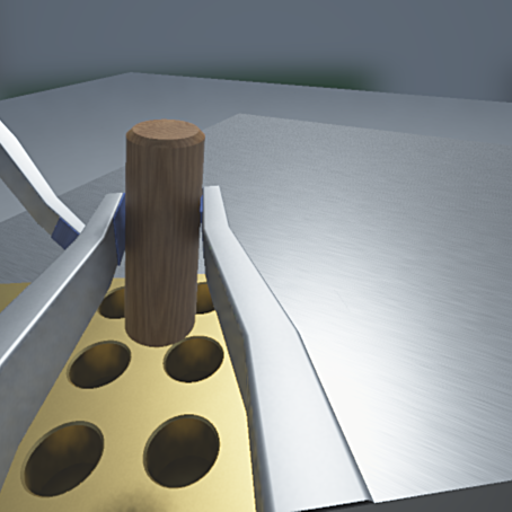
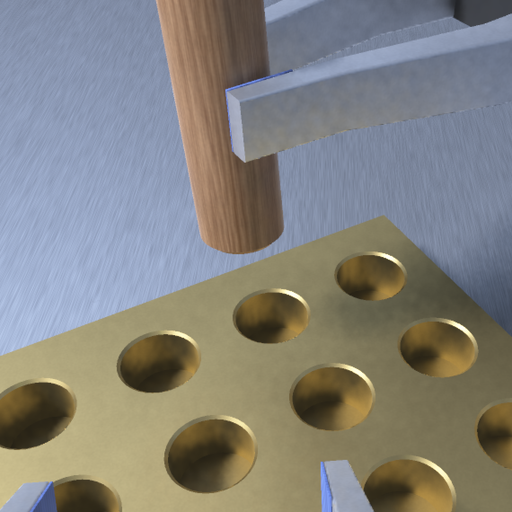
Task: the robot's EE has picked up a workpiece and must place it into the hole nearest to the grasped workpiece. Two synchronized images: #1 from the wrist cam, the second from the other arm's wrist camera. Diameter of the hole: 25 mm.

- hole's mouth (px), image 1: (182, 448)
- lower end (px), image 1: (160, 325)
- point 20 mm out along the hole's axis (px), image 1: (178, 402)
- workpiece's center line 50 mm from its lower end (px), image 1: (164, 194)
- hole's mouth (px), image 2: (271, 315)
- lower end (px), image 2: (243, 234)
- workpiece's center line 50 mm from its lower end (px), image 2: (218, 56)
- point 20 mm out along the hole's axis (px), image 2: (268, 271)
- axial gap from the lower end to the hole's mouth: 43.0 mm
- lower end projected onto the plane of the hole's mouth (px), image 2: (254, 336)
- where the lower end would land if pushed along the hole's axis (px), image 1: (169, 424)
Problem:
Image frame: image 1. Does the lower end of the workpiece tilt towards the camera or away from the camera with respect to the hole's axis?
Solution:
away
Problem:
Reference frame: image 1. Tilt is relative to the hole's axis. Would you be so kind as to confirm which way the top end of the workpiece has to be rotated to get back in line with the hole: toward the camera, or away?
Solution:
Away
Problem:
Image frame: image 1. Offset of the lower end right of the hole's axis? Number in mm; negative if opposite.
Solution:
-3.6
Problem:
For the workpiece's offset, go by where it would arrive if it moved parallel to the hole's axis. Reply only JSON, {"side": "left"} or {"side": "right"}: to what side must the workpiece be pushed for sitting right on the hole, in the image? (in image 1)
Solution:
{"side": "right"}
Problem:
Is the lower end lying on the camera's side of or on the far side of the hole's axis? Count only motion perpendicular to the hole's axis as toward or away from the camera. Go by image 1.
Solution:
far side
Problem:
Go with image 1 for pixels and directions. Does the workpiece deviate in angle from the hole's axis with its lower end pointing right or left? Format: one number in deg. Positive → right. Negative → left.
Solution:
-6
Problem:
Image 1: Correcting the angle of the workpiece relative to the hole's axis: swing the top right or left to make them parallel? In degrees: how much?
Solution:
left, 6°
